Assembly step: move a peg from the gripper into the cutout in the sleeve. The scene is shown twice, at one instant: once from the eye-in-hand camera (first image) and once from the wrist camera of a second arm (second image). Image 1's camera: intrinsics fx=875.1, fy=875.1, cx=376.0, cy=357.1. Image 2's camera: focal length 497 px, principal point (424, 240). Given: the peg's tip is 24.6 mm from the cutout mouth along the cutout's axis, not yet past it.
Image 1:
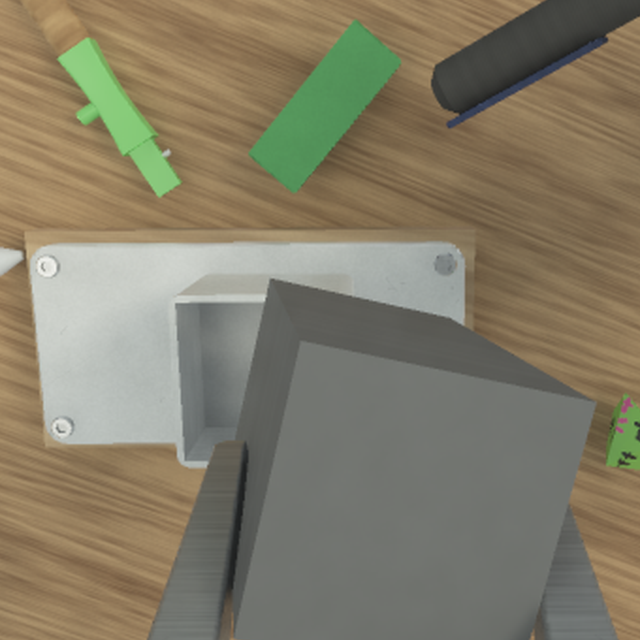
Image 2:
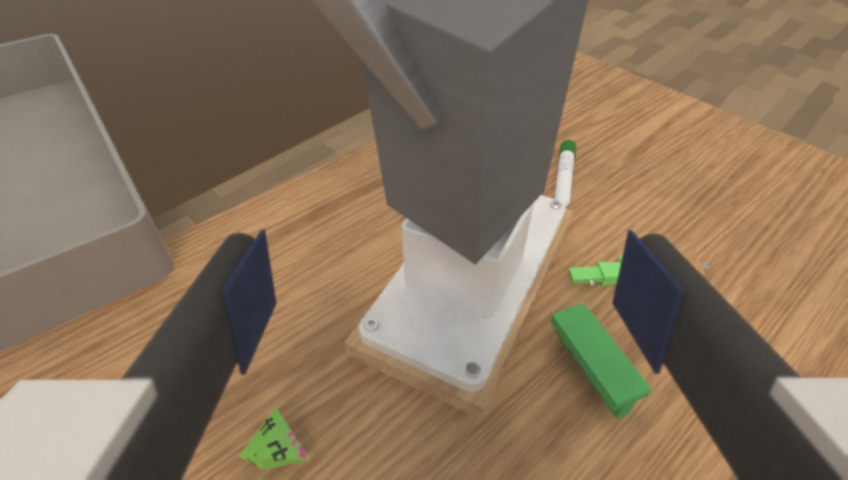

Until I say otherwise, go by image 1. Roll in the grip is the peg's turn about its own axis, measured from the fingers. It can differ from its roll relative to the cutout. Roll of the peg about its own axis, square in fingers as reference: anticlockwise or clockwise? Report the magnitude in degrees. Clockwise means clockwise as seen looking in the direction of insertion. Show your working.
Across its leading end, its midline runs from (250, 369) to (427, 404)
Square in the fingers, that would run from (248, 391) to (430, 383)
So it's rolled about 14° clockwise
Answer: clockwise, 14 degrees
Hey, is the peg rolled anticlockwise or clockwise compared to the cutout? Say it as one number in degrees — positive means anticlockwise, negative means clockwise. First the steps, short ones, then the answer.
Across its leading end, its midline runs from (250, 369) to (427, 404)
Matched to the cutout, that would run from (248, 391) to (430, 383)
So it's rolled about 14° clockwise
Answer: -14
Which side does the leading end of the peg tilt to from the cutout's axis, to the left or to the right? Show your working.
Leading end at (340, 387)
50 mm back along its center line: (382, 459)
If it were straight, that would be at (326, 474)
The difference has a component of 47.5 px to the right
At about 6.52 px/mm, that's 47.5 / 6.52 = 7.3 mm
Its back end leans asin(7.3 / 50) = 8° that way, so its leading end points to the left
Answer: left
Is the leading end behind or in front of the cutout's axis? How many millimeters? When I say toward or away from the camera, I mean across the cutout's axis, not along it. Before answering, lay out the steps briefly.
Image 1: leading end at (340, 387), cutout at (261, 383)
Image 2: leading end at (465, 198), cutout at (469, 211)
Let g be the gap along the axis, d the offset away from image 1's camera, and s the offset to the right in image 1
s ≈ 16.9 mm
In image 1 it looks -6.5 mm out along the axis: 0.29 g + 0.95 d - 0.13 s = -6.5
In image 2 it looks 4.5 mm out along the axis: 0.74 g + 0.43 d - 0.51 s = 4.5
Solving: g = 24.8 mm, d = -12.1 mm
Answer: in front, 12.1 mm
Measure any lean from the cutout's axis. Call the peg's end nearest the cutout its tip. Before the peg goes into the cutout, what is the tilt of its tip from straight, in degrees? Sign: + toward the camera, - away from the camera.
-6°
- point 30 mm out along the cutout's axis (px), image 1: (242, 421)
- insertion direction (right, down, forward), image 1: [0.00, -0.23, 0.97]
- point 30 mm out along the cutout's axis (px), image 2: (474, 150)
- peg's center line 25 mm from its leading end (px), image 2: (467, 144)
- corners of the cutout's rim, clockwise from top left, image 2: (447, 172), (531, 198), (496, 259), (404, 226)
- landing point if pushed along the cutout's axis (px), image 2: (462, 247)
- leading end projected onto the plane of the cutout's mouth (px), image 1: (345, 360)
